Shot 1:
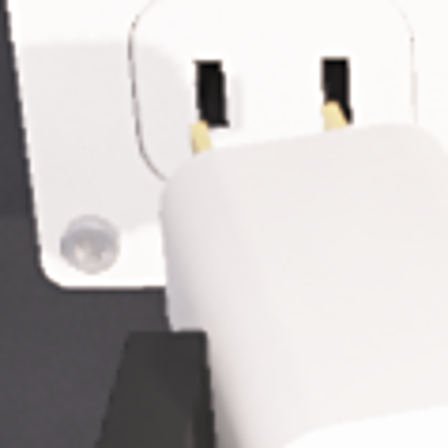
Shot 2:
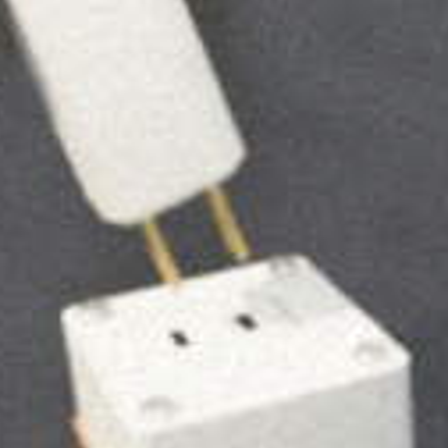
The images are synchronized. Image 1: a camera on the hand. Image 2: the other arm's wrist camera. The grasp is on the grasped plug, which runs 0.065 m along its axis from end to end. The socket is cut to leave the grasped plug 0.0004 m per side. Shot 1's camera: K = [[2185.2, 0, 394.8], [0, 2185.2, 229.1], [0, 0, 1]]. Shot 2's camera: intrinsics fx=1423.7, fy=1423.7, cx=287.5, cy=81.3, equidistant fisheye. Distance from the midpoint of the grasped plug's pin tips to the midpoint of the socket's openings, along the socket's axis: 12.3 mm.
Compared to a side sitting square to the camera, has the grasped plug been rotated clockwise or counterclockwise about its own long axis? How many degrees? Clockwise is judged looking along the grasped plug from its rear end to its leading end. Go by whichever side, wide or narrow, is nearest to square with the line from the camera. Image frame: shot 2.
counterclockwise, 8.1°
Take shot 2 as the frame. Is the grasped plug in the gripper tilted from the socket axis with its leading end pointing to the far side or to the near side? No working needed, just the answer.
far side
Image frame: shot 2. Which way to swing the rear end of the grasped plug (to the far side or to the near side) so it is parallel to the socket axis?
far side
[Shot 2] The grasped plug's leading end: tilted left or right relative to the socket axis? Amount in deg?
right, 15.2°
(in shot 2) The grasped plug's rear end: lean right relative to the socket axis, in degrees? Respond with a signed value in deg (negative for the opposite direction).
-15.2
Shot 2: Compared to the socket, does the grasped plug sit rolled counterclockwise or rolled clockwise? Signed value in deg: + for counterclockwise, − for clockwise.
0.0
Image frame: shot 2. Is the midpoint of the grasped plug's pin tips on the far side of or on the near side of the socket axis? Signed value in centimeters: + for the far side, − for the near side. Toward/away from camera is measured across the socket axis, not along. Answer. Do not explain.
-0.09
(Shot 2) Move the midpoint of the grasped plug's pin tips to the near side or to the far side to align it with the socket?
far side
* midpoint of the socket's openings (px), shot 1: [273, 92]
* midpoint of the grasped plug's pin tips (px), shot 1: [264, 141]
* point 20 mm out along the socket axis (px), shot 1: [258, 188]
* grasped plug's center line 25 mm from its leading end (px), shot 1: [321, 270]
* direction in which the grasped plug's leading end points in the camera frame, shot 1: [-0.25, -0.48, 0.84]
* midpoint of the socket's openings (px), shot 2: [213, 330]
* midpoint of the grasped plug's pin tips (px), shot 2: [207, 270]
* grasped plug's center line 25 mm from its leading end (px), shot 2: [154, 149]
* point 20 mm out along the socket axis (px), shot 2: [201, 228]
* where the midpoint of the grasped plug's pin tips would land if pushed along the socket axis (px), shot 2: [215, 332]
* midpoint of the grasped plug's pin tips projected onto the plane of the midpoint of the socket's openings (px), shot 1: [273, 84]
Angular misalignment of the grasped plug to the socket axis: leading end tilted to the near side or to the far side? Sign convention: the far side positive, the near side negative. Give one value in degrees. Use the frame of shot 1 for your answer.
+2.8
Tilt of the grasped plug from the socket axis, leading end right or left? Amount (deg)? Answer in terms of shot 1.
left, 15.5°
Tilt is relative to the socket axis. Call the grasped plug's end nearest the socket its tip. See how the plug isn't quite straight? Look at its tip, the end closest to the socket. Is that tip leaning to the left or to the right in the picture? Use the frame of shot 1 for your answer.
Left
